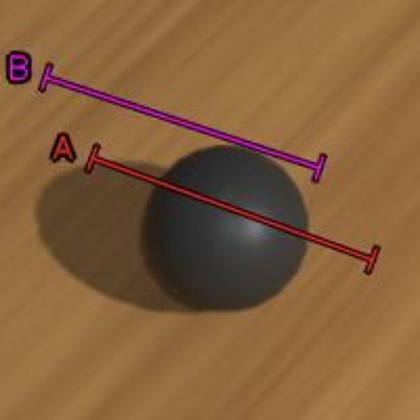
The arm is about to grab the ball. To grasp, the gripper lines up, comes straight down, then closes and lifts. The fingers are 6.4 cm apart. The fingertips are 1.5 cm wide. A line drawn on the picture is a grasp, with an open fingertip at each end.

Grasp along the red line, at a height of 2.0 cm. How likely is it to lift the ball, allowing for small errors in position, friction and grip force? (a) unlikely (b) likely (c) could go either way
b
